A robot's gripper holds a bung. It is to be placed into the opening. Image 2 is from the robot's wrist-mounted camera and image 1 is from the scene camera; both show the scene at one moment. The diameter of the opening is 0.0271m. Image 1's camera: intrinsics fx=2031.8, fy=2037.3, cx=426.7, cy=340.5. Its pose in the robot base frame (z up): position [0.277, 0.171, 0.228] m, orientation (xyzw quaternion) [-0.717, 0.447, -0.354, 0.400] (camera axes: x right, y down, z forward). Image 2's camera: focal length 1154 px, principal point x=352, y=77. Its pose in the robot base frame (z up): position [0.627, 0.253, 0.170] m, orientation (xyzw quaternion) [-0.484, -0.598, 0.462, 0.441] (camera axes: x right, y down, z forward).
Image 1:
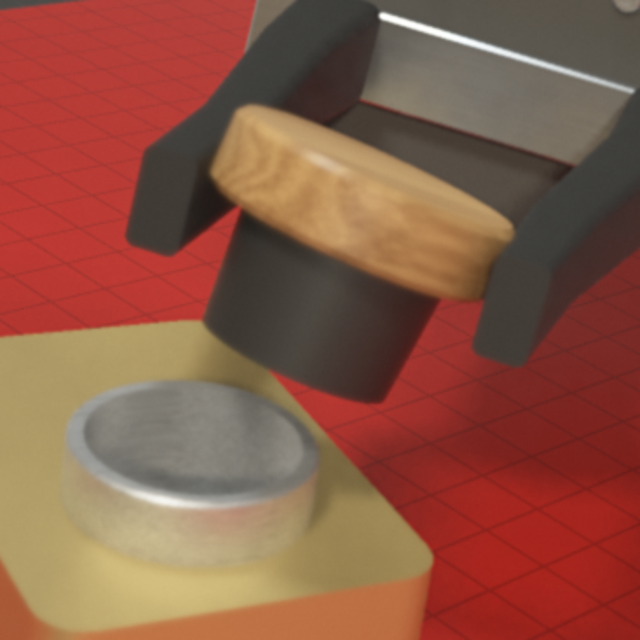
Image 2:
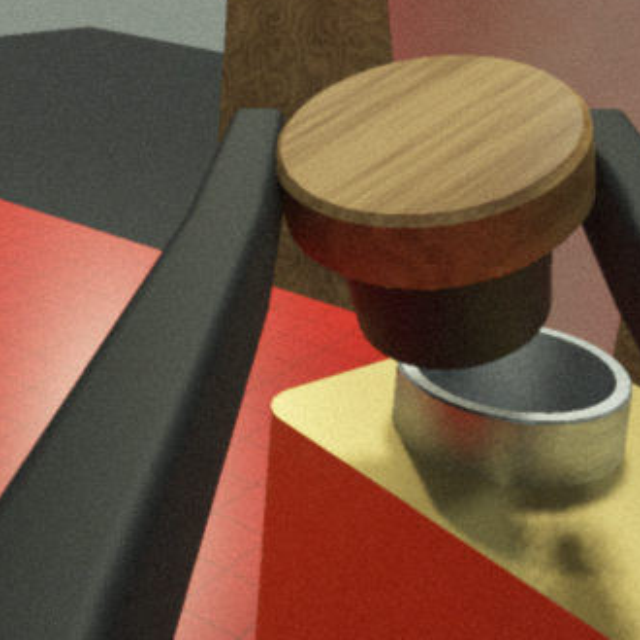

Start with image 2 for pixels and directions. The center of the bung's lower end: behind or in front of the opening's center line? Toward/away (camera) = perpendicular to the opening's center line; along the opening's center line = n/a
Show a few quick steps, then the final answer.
Image 2: lower end at x=453, y=302, opening at x=513, y=365
Image 1: lower end at x=294, y=358, opening at x=194, y=438
Let g be the gap along the axis, d the offset away from image 2's camera, and s the offset to the right in image 2
s ≈ -8.6 mm
In image 2 it looks 6.6 mm out along the axis: 0.92 g + 0.4 d + 0.01 s = 6.6
In image 1 it looks 11.1 mm out along the axis: 0.87 g - 0.44 d + 0.2 s = 11.1
Solving: g = 10.7 mm, d = -7.9 mm
Final answer: in front
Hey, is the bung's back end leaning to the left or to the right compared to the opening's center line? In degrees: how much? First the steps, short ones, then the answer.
Lower end at x=453, y=302
20 mm back along its center line: x=435, y=169
If it were straight, that would be at x=468, y=148
The difference has a component of 28.8 px to the left
At about 8.29 px/mm, that's 28.8 / 8.29 = 3.5 mm
Its back end leans asin(3.5 / 20) = 10° that way, so its lower end points to the right
Final answer: left, 10°
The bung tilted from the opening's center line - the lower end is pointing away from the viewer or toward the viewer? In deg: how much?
away, 19°
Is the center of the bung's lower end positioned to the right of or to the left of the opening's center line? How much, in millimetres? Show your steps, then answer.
Lower end at x=453, y=302, opening at x=513, y=365
Gap along the axis ≈ 10.7 mm
Pushed straight in, it lands at x=445, y=381
Its miss has a component of 66.6 px to the left
Scale that way ≈ 7.7 px/mm
Offset = 66.6 / 7.7 = 8.6 mm
Final answer: left, 8.6 mm
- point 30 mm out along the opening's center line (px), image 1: x=219, y=215
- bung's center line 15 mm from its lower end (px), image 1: x=343, y=248
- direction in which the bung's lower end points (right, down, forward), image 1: [-0.41, 0.89, 0.17]
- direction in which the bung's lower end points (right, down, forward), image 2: [0.15, 0.88, 0.46]
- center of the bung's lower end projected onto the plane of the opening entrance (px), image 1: x=283, y=434
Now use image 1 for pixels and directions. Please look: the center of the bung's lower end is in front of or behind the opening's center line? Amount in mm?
behind, 3.9 mm
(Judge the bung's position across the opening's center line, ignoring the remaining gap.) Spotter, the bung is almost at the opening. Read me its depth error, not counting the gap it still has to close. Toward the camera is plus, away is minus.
-3.9 mm
